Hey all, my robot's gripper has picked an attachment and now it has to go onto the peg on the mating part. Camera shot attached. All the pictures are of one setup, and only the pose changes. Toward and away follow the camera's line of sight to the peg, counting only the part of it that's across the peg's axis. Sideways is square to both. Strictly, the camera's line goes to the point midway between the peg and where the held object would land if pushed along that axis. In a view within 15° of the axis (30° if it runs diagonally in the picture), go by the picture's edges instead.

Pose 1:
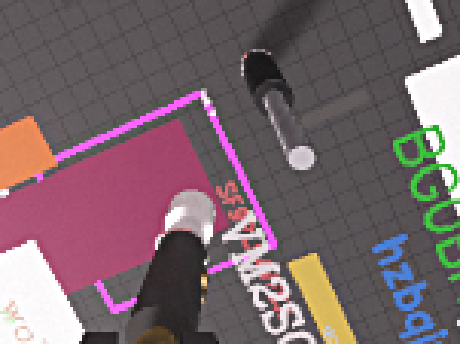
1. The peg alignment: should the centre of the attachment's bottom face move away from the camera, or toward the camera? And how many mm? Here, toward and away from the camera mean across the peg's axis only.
toward, 7.7 mm
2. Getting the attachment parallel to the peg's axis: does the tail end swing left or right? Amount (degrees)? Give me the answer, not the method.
right, 8°
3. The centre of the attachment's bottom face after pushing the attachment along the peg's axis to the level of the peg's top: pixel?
(192,209)

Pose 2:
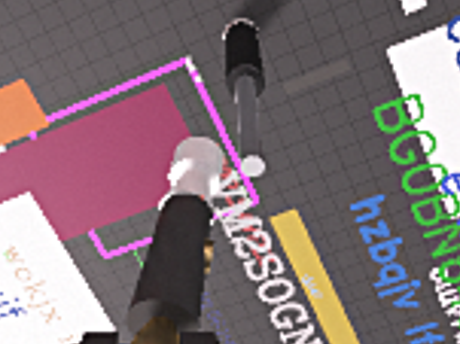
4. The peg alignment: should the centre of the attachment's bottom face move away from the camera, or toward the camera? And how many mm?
away, 10.6 mm
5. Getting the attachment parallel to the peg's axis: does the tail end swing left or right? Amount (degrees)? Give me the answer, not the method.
right, 6°
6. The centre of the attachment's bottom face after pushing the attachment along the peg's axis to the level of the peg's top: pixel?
(201,132)

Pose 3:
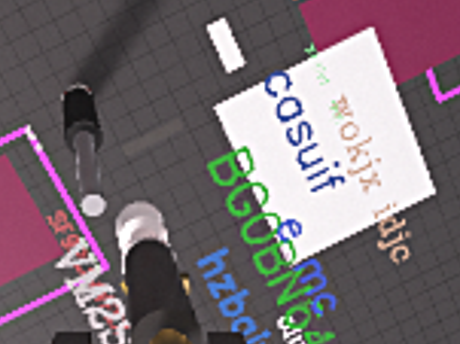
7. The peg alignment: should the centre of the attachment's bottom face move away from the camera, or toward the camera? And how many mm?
toward, 3.0 mm
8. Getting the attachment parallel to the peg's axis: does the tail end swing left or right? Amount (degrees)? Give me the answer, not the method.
right, 1°
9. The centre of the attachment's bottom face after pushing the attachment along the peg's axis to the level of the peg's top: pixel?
(134,206)

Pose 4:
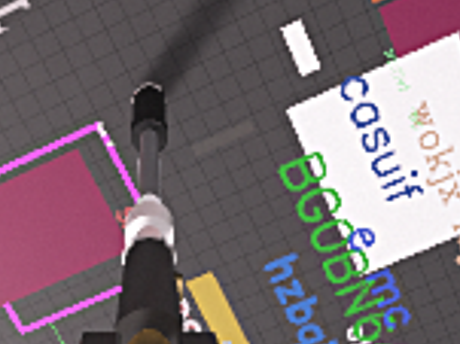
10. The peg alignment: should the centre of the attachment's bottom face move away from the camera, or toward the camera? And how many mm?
0.0 mm
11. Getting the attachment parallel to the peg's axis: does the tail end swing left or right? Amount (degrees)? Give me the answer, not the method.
0°
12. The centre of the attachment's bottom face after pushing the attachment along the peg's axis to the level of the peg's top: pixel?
(149,204)

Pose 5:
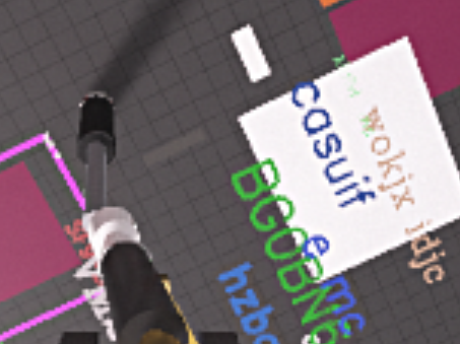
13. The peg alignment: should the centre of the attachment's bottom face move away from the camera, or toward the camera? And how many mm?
toward, 0.1 mm
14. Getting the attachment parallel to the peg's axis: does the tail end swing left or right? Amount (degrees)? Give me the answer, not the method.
left, 8°
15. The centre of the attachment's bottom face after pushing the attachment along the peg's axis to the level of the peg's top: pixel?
(110,223)

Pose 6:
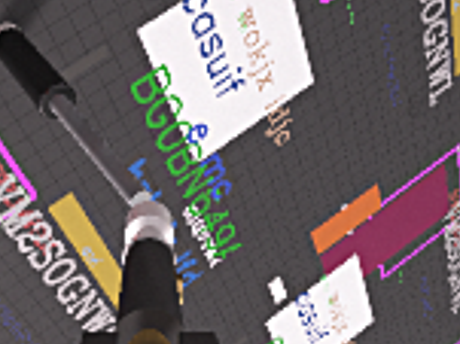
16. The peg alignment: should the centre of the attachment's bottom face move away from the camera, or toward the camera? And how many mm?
away, 2.8 mm
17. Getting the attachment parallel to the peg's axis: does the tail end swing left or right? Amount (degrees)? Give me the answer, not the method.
right, 15°
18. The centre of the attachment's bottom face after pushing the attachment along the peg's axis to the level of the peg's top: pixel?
(131,200)
